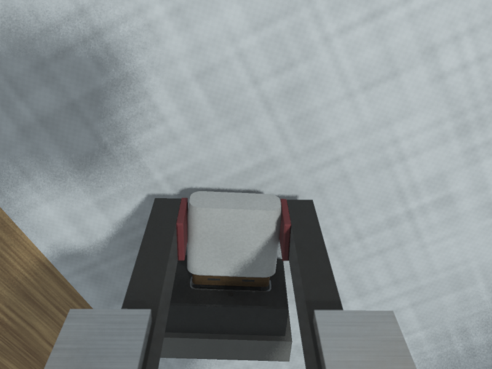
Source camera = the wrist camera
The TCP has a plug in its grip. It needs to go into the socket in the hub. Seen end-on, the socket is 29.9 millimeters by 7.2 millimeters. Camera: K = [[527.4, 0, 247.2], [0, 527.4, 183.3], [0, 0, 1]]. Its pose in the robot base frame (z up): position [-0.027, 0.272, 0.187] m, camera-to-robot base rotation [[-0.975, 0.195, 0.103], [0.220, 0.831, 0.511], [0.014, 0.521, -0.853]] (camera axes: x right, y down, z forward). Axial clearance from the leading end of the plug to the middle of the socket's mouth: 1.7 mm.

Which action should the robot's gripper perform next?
It's lined up and straight, so guide it straight in.

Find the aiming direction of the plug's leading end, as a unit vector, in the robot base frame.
[0.28, 0.96, 0.00]

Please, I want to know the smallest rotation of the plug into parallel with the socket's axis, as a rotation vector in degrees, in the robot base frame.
[0, 0, 0]

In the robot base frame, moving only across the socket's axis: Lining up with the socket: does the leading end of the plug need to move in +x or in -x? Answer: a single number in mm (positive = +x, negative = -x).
-0.1
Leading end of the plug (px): (230,280)
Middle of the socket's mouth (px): (230,283)
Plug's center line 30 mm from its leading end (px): (234,215)
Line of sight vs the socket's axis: 48°
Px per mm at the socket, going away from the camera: 1.8
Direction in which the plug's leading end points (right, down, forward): [-0.06, 0.85, 0.52]
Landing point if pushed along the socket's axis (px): (230,283)
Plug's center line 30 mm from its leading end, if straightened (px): (234,215)
